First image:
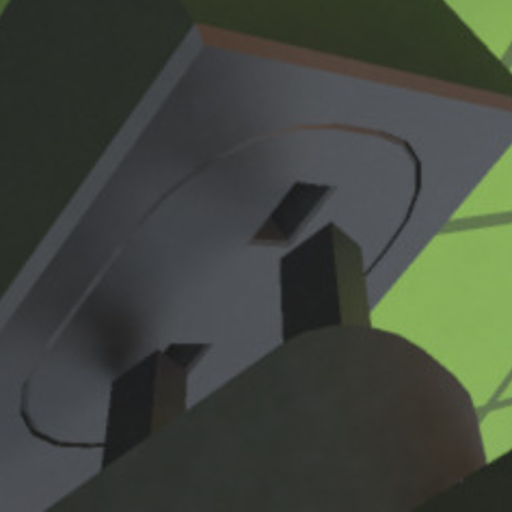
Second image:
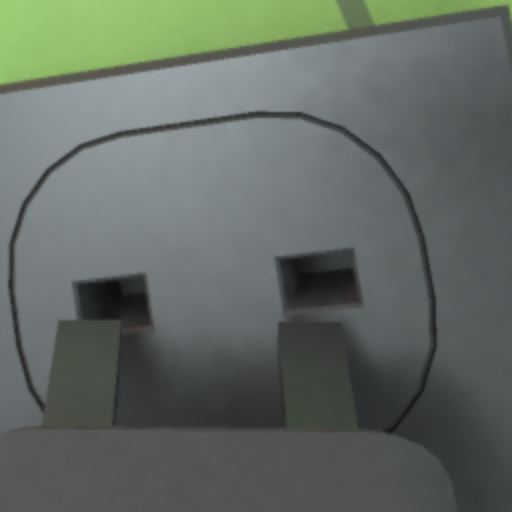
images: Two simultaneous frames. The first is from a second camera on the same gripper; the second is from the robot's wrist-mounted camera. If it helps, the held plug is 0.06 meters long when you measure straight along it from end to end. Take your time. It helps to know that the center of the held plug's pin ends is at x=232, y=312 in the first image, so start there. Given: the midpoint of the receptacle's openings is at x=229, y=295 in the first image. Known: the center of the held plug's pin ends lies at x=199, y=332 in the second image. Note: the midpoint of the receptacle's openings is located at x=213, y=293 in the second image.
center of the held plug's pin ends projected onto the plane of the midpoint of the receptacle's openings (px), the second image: x=204, y=323
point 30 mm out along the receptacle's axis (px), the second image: x=151, y=387

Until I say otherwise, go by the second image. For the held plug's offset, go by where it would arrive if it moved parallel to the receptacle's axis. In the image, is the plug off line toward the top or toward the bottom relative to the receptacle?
Toward the bottom

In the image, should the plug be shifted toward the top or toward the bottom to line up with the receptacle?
Toward the top
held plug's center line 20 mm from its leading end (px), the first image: x=230, y=503
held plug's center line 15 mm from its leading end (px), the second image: x=199, y=459
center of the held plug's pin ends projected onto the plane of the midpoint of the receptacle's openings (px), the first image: x=216, y=284

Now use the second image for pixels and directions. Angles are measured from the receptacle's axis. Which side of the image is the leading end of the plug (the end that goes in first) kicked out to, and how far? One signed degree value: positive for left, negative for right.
9°

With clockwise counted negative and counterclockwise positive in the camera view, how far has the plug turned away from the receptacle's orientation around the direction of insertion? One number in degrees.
-12°

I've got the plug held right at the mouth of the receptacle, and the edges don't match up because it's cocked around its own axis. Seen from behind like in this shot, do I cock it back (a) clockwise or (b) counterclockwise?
b

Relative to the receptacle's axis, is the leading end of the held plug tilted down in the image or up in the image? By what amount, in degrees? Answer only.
up, 30°

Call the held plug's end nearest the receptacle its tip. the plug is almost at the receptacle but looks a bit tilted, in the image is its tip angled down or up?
its tip is angled up.
